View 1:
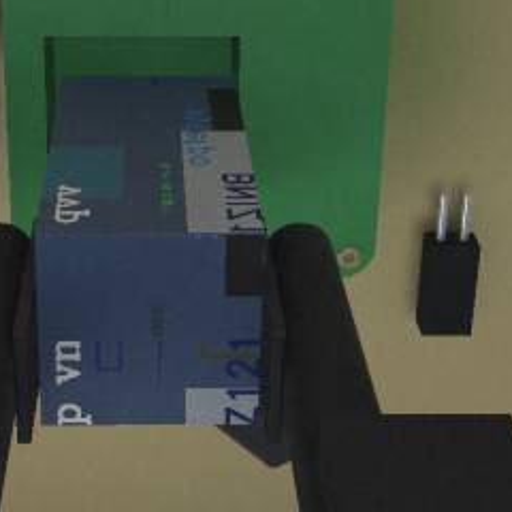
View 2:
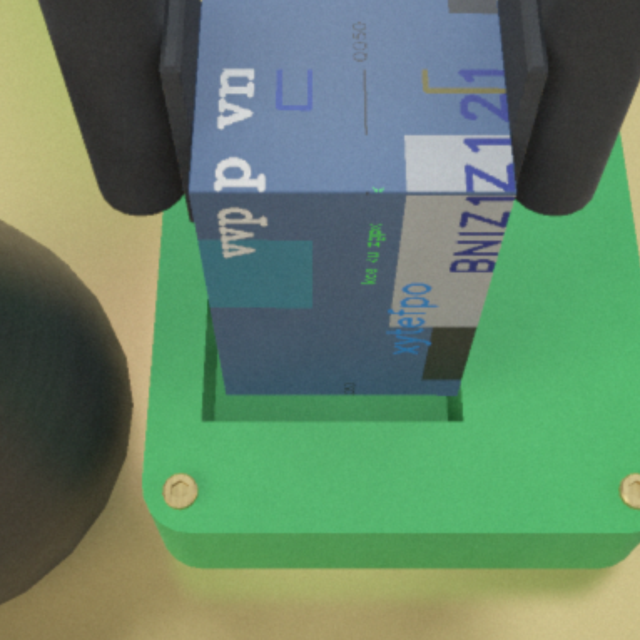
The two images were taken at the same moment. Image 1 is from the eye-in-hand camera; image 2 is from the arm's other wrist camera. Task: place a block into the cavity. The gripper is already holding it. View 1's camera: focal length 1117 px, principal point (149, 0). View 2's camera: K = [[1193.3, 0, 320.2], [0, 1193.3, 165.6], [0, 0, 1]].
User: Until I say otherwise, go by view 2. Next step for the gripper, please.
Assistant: It's lined up and straight, so push it straight in.
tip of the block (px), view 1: (148, 153)
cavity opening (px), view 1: (142, 125)
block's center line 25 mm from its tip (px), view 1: (148, 220)
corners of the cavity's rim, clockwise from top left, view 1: (43, 36), (240, 36), (235, 210), (49, 210)
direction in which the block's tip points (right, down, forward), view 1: [0.00, -0.32, 0.95]
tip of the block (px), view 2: (340, 290)
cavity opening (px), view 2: (331, 301)
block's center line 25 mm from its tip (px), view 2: (344, 206)
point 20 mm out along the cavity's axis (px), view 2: (332, 240)
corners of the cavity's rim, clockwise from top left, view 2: (213, 193), (449, 193), (463, 422), (201, 422)
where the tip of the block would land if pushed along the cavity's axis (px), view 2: (339, 313)
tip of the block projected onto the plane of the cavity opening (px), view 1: (148, 134)
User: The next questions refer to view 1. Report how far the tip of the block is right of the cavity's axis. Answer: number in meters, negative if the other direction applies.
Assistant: 0.001
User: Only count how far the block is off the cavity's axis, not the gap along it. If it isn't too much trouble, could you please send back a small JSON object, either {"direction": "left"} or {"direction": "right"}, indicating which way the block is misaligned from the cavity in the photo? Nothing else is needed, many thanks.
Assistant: {"direction": "right"}
